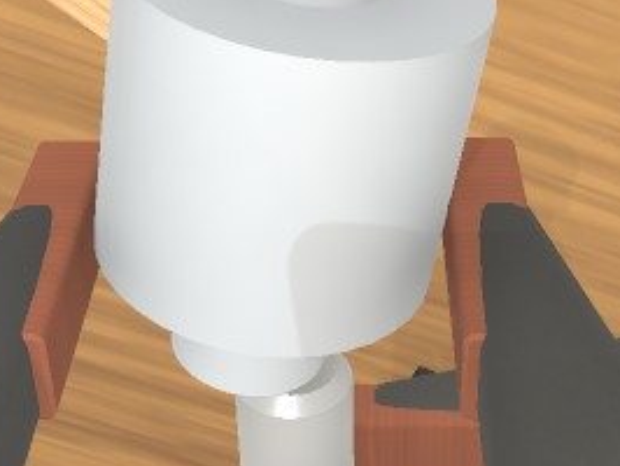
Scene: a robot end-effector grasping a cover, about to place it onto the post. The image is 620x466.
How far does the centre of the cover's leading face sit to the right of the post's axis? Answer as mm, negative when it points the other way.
-5.7
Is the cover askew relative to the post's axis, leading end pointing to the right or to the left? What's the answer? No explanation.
Left
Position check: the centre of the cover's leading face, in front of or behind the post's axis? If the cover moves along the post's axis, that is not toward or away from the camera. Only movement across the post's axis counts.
In front
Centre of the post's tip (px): x=292, y=364
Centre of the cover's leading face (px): x=247, y=344
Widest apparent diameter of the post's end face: 89 px
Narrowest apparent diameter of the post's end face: 59 px
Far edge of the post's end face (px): x=290, y=336
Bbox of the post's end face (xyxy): [248, 336, 336, 395]
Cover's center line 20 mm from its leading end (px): x=268, y=218
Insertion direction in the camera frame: [0.03, 0.86, 0.51]
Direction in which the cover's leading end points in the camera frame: [-0.14, 0.85, 0.51]
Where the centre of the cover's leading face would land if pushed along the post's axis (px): x=250, y=374
